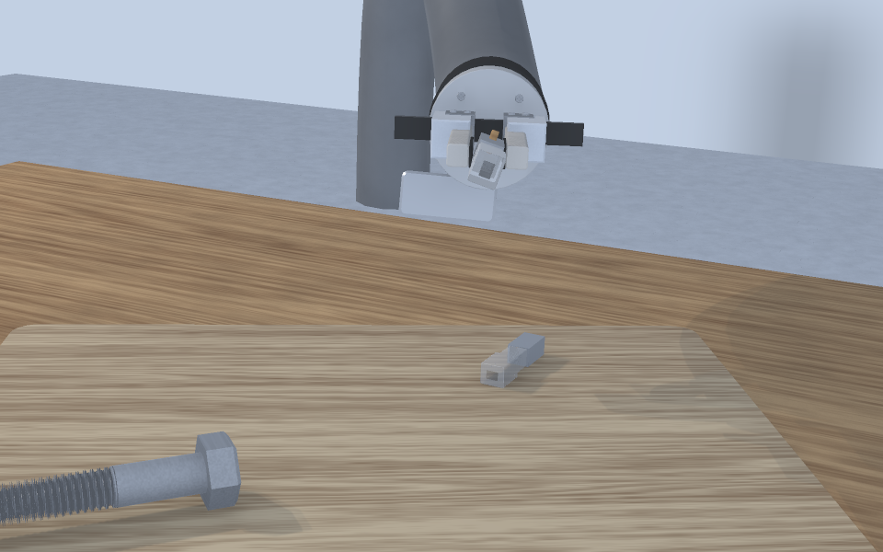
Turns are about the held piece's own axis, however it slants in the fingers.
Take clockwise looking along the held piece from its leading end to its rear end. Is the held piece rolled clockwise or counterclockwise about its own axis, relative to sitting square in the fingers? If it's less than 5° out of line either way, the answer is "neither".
clockwise

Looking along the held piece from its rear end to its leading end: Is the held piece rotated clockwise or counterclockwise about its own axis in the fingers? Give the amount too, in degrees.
counterclockwise, 18°
